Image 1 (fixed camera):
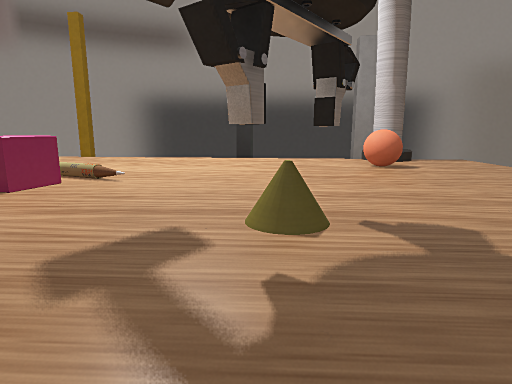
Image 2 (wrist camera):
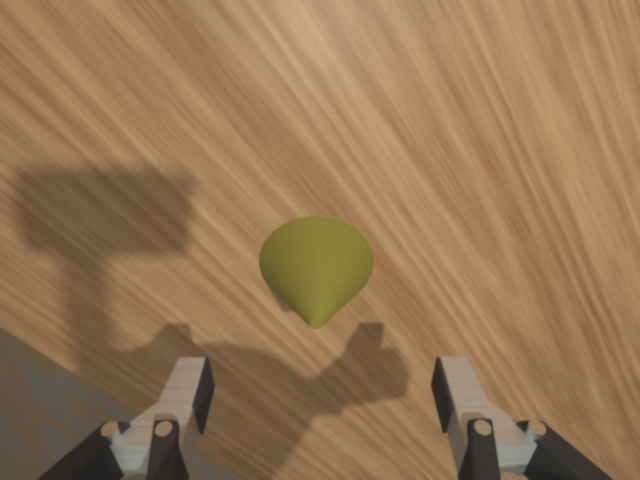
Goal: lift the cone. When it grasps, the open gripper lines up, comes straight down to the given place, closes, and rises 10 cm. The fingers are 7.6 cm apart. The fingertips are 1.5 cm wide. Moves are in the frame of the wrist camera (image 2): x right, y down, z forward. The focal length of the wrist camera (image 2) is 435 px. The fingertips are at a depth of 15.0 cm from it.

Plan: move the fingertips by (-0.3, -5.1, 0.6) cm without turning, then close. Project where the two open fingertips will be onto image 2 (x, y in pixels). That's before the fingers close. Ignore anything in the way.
(207, 225) and (420, 223)

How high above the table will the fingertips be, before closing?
2.5 cm

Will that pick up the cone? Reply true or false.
false
